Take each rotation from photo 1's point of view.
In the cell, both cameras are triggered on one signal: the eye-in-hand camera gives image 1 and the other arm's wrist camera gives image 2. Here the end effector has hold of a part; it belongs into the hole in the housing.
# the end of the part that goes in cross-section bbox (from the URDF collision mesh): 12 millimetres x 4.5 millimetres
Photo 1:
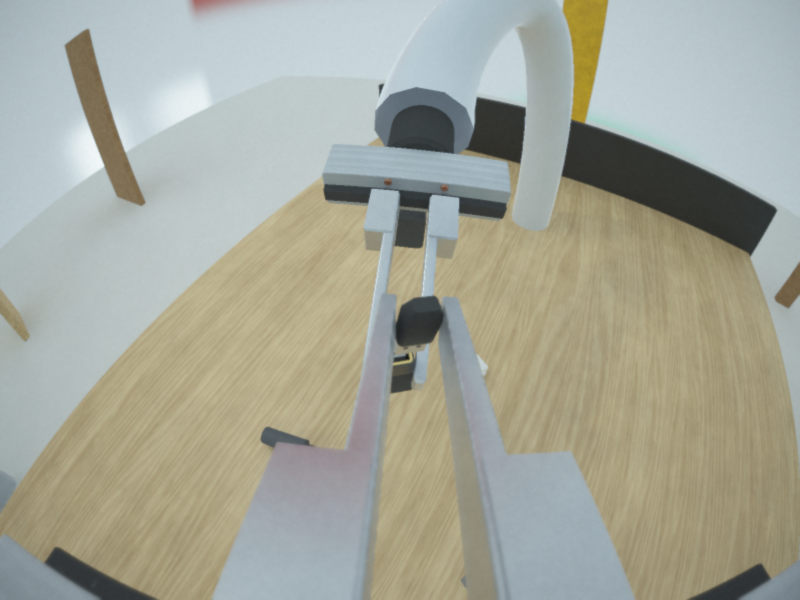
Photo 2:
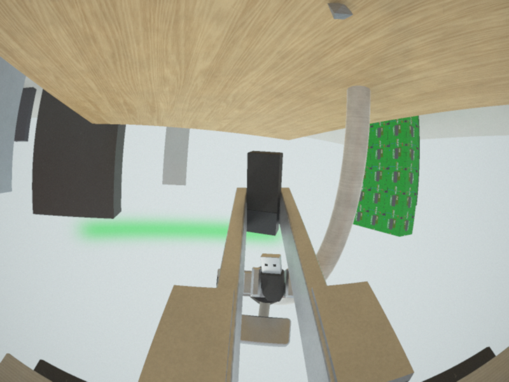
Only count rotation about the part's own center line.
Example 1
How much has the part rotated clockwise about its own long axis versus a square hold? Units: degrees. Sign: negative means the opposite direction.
-15
